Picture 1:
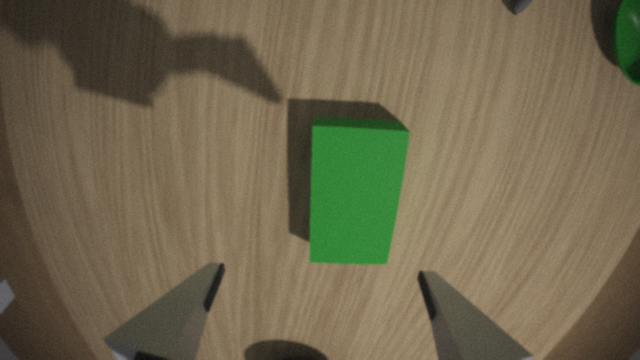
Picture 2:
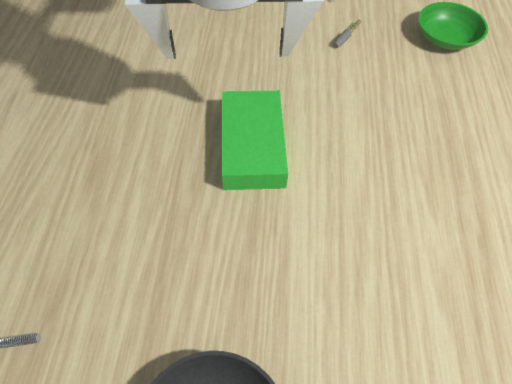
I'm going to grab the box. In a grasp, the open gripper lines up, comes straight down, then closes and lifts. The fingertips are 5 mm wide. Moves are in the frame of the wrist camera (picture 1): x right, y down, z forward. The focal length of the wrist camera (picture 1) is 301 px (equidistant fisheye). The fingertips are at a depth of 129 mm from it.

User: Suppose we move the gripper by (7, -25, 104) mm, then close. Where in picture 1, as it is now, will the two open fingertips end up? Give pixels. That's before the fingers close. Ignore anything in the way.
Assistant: (274, 199) and (386, 203)

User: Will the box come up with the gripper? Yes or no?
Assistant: No
